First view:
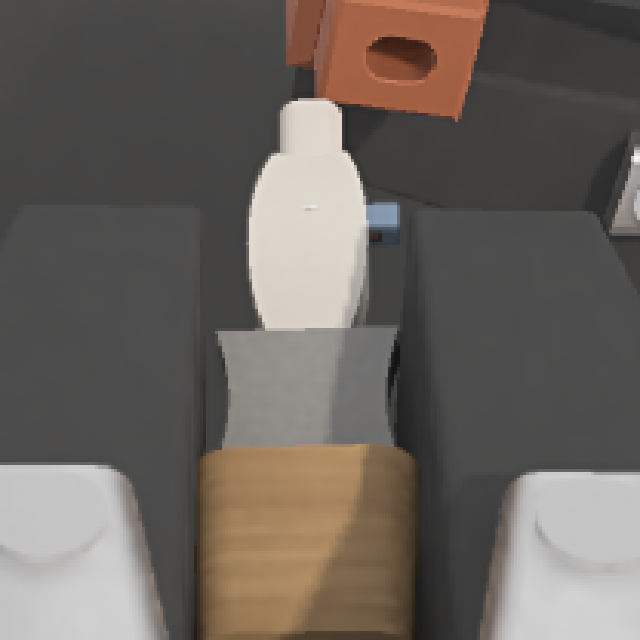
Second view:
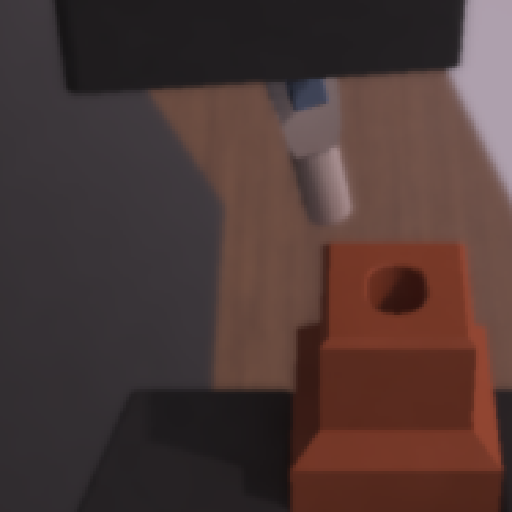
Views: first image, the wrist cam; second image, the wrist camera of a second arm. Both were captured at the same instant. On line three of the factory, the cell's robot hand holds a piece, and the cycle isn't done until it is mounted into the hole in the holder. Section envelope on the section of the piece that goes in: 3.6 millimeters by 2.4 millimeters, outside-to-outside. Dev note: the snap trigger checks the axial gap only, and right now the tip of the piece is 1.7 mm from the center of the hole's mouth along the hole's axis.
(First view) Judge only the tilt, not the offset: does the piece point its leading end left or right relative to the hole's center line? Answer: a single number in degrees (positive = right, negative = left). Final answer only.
+2
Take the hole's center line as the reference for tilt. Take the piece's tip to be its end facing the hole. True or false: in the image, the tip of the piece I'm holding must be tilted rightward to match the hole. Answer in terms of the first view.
False
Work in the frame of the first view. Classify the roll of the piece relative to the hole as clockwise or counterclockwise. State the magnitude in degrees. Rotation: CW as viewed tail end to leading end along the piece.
Counterclockwise, 13 deg
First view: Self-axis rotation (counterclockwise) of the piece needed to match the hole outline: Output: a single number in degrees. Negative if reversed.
-13
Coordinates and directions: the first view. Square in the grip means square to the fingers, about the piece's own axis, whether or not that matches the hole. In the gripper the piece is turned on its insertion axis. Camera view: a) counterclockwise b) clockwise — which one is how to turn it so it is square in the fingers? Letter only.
b
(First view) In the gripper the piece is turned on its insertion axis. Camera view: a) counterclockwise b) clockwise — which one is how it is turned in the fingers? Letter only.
a
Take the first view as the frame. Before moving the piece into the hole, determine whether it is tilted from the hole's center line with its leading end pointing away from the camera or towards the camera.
Towards
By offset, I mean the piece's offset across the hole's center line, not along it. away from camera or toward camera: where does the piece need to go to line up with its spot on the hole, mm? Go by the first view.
toward camera, 2 mm
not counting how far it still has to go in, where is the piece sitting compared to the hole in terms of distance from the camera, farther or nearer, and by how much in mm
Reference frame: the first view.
farther, 2 mm
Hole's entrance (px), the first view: (400, 60)
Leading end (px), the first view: (310, 114)
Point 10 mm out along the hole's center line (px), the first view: (411, 150)
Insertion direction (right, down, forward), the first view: [0.01, -0.53, 0.85]
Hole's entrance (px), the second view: (396, 287)
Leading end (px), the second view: (327, 207)
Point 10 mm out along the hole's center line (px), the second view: (400, 112)
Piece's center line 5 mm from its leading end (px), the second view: (307, 124)
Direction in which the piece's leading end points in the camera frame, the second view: [0.19, 0.77, 0.61]
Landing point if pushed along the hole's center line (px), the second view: (327, 233)
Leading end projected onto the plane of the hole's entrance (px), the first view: (310, 99)
